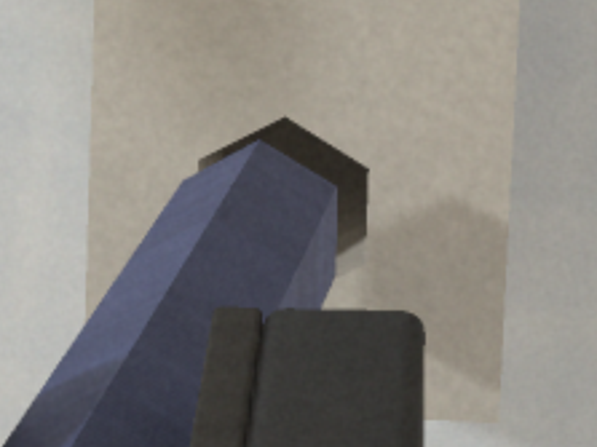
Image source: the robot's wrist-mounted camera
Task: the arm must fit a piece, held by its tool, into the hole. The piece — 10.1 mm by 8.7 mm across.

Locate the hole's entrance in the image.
(281, 212)

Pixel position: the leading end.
(259, 227)

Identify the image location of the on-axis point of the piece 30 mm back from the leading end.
(156, 414)

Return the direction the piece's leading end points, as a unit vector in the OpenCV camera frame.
[0.10, -0.13, 0.99]

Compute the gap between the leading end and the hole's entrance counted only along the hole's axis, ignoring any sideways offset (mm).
5.8 mm

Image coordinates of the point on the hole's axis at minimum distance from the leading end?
(273, 242)

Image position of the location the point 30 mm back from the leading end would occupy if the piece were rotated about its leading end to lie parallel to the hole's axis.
(206, 418)

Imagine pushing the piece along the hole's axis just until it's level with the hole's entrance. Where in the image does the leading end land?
(267, 198)

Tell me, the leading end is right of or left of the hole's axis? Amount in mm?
Left, 1.0 mm

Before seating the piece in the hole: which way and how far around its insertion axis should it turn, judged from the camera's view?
clockwise 2°

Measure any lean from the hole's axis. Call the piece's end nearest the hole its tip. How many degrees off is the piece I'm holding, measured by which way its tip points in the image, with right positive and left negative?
4°

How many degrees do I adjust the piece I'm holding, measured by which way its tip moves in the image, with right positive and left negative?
-4°

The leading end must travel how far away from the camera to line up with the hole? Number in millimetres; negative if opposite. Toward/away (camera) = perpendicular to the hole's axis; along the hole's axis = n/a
0.6

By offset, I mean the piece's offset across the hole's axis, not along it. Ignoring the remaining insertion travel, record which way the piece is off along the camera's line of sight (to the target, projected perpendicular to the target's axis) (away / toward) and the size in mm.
Toward, 0.6 mm
